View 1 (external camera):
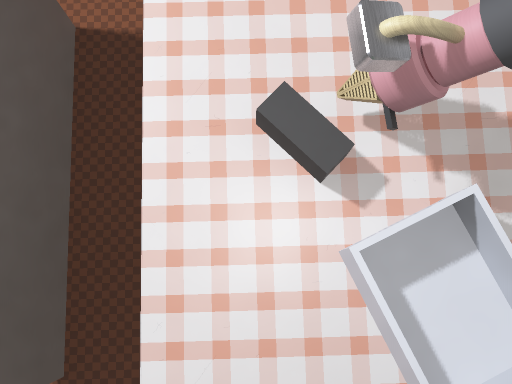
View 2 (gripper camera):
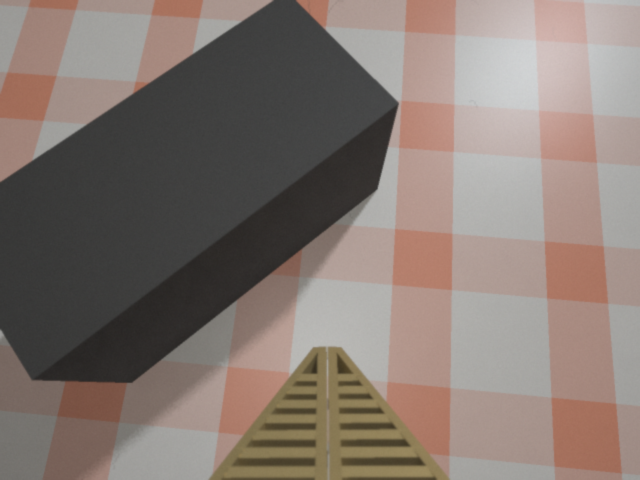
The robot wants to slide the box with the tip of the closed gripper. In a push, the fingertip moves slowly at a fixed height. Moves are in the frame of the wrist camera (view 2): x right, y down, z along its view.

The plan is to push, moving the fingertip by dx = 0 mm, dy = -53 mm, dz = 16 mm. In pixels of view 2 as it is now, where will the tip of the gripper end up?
(324, 149)

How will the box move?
It slides, and turns counterclockwise by about 15° (seen from above).
